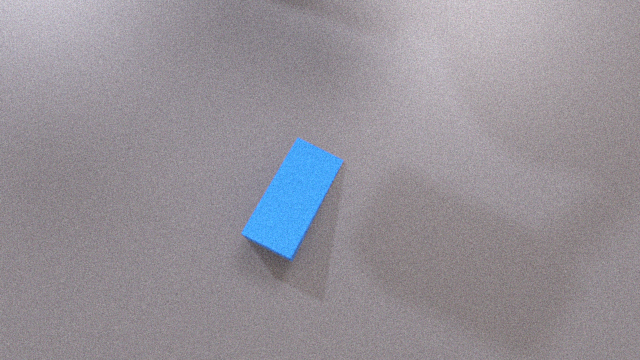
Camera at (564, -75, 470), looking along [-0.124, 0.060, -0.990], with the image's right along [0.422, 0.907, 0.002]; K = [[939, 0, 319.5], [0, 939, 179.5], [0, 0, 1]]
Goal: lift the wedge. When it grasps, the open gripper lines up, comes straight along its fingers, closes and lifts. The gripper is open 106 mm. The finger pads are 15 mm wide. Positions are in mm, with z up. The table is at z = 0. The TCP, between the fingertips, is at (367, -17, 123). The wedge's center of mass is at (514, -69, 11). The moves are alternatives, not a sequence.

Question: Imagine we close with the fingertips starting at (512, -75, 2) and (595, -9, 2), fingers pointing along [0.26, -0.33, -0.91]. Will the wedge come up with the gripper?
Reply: No.

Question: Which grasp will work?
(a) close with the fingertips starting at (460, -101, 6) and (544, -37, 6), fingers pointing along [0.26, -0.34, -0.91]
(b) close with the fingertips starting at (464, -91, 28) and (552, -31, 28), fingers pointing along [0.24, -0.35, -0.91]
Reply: (a)

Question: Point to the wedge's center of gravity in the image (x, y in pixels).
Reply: (287, 211)

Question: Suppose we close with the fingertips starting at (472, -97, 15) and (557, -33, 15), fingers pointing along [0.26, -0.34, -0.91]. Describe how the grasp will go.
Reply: It's held firmly, and lifts cleanly.

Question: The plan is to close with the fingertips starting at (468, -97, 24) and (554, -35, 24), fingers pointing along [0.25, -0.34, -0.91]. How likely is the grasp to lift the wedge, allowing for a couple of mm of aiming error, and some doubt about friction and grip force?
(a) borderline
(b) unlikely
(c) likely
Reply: b

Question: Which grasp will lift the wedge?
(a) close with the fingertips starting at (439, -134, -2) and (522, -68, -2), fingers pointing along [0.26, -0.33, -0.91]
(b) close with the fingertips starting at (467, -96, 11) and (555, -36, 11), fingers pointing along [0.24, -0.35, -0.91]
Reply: (b)

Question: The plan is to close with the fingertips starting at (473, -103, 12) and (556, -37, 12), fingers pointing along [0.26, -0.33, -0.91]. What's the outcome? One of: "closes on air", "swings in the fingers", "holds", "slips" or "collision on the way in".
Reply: holds

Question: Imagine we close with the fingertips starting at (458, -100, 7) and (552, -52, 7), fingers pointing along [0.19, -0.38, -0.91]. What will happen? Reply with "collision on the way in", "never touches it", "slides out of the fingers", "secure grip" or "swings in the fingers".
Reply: secure grip

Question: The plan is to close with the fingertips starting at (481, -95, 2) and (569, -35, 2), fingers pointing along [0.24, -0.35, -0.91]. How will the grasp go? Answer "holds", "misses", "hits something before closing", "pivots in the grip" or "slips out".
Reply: hits something before closing
